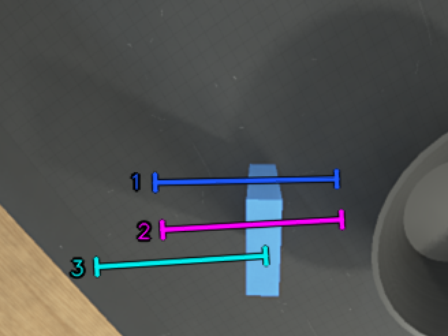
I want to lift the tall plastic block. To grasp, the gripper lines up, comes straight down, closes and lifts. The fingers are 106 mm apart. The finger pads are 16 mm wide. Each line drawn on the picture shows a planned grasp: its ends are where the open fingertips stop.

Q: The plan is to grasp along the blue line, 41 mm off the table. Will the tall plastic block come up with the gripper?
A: Yes.
